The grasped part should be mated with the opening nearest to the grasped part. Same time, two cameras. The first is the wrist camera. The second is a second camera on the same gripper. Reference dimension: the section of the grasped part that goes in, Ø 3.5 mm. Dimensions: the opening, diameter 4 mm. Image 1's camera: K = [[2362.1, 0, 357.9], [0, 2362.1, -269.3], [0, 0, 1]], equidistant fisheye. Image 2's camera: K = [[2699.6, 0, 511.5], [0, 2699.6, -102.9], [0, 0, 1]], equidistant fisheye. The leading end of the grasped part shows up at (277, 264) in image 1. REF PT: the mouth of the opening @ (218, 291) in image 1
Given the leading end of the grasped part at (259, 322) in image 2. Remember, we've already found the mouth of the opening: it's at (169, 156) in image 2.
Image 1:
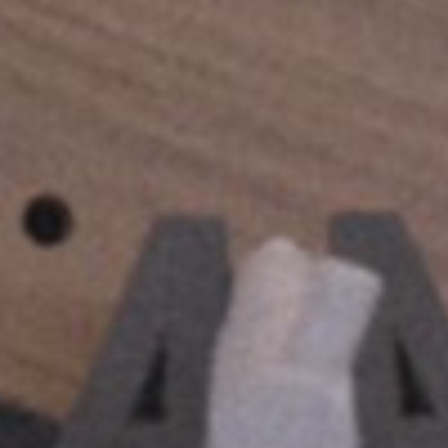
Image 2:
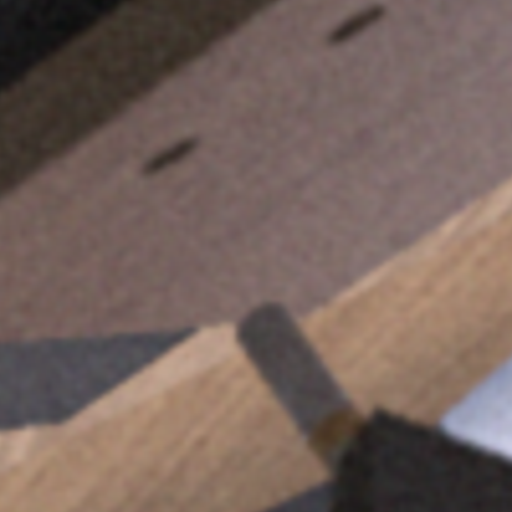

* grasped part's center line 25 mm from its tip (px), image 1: (279, 322)
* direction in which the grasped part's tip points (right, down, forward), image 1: [-0.04, 0.09, 1.00]
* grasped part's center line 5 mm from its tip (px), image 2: (303, 384)
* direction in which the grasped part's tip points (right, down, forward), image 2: [-0.54, -0.63, 0.55]
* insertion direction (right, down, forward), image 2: [-0.52, -0.81, 0.26]
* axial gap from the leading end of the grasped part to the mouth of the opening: 11 mm
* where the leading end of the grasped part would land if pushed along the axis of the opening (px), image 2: (167, 167)
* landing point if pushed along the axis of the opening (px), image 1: (238, 275)

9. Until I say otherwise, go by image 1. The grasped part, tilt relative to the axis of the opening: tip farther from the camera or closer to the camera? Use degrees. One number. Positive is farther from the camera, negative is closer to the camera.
18

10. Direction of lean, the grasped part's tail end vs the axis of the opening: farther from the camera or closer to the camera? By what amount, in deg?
18° closer

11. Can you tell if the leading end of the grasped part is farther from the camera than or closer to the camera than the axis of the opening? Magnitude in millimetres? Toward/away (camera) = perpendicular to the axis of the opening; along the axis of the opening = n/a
2 mm farther

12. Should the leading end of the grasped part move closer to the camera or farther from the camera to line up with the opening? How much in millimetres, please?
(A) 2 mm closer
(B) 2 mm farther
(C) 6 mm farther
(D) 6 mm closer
A

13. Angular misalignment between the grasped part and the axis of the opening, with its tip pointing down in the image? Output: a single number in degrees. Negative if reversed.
-8

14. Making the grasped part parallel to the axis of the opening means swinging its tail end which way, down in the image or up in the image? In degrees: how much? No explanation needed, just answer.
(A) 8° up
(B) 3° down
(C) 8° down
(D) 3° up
A

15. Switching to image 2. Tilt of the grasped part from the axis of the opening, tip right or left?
left

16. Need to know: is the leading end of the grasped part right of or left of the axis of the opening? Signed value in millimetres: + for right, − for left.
0
